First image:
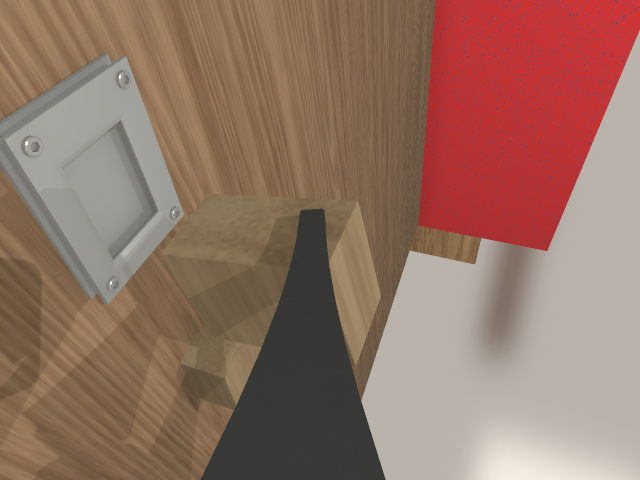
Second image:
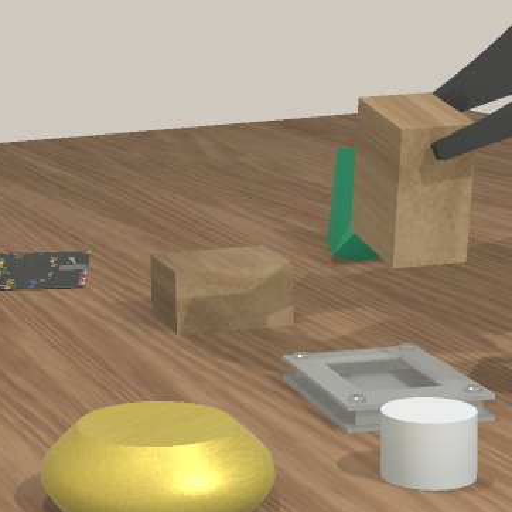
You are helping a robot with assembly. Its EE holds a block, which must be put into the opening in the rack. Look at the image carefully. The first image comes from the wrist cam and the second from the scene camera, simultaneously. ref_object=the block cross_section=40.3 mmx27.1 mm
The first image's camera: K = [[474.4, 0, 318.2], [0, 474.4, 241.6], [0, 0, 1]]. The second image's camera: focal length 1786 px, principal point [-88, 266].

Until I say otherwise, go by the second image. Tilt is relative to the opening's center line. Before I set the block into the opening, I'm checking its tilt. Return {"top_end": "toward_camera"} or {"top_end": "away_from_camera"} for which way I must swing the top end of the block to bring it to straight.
{"top_end": "away_from_camera"}
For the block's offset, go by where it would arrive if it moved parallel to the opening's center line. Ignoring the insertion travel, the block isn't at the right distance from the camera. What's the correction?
Bring it closer to the camera.
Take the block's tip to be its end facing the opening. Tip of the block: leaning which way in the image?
Left
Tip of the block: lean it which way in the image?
Right
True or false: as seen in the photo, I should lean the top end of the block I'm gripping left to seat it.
True
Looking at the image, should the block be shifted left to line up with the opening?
Yes
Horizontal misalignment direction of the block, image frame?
right
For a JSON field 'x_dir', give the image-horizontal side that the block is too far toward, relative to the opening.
right
